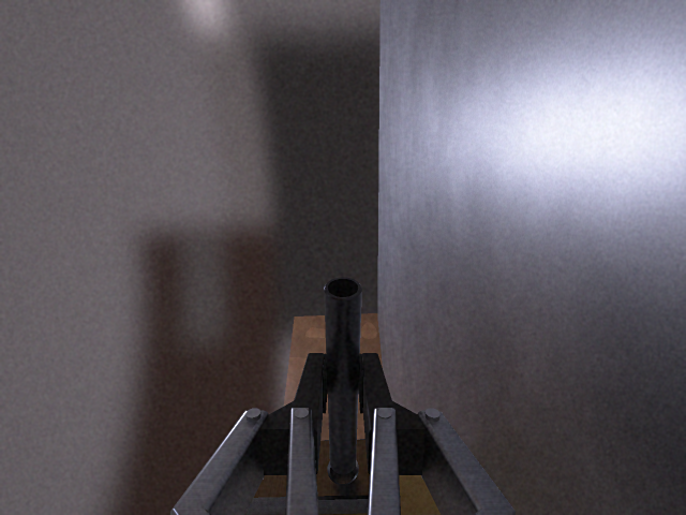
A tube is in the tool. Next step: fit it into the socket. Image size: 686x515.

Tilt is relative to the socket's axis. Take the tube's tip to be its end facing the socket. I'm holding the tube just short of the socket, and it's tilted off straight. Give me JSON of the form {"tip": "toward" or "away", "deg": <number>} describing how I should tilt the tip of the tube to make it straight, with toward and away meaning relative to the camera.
{"tip": "toward", "deg": 2}

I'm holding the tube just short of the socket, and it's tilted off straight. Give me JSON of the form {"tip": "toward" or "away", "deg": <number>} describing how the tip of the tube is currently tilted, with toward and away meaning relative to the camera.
{"tip": "away", "deg": 2}

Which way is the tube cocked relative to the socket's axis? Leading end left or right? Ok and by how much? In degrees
Left, 3°

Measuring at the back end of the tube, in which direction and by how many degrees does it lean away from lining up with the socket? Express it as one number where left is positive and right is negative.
-3°

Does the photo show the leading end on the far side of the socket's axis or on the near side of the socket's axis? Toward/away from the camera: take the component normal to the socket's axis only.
Far side

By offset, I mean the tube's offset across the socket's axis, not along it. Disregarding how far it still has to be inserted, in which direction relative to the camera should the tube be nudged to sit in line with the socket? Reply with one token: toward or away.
toward

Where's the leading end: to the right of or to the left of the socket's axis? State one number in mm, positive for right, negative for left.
0
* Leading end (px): (342, 461)
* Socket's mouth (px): (343, 468)
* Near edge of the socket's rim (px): (344, 482)
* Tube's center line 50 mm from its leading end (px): (342, 400)
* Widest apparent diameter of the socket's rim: 27 px
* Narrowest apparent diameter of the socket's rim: 26 px
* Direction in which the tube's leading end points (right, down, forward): [0.00, 0.85, 0.53]

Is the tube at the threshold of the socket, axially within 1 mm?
No
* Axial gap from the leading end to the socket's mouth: 5 mm
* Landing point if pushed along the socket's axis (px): (343, 466)
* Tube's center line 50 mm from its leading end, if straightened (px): (336, 397)
